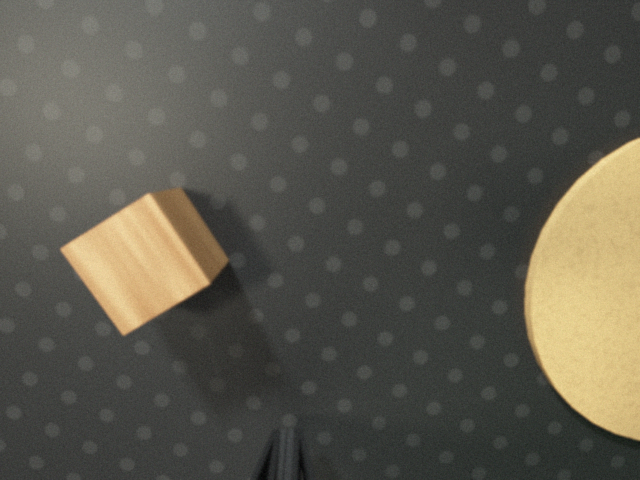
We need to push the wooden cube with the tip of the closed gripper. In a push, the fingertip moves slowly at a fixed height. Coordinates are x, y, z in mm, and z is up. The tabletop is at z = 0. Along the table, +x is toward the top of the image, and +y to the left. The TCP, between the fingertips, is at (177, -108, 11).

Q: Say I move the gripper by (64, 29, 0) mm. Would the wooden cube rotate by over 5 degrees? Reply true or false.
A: true

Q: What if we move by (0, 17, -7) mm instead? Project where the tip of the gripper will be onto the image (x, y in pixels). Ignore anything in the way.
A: (235, 431)
